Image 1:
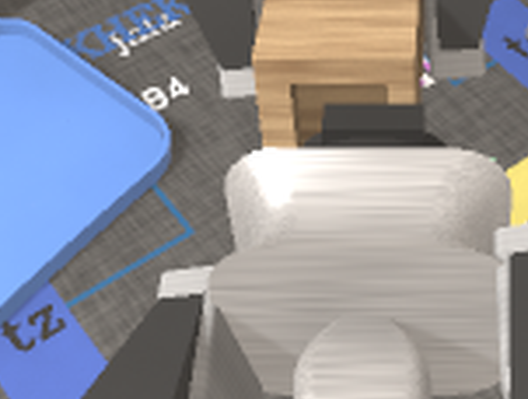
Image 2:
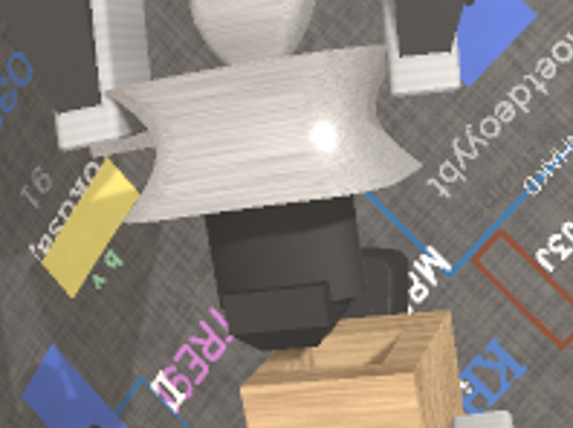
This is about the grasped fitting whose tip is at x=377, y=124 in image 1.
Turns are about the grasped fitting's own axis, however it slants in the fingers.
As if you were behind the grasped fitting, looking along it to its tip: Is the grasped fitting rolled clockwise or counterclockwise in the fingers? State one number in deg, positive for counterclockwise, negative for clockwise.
-11
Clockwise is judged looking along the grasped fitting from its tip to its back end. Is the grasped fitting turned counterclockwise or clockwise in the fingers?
Counterclockwise
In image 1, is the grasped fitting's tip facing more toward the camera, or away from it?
Away
